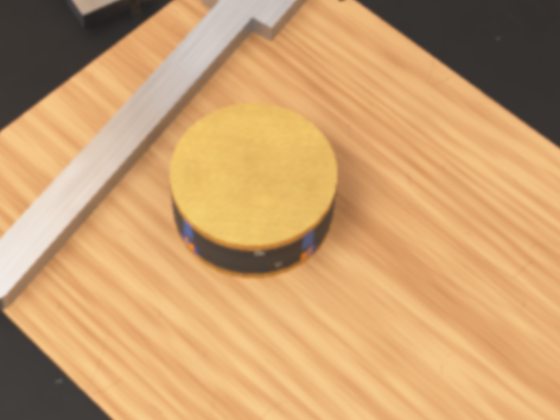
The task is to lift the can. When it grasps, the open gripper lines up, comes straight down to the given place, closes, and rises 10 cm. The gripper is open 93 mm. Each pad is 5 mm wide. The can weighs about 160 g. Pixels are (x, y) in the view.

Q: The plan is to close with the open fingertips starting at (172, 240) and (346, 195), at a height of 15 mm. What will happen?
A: It's held firmly, and lifts cleanly.
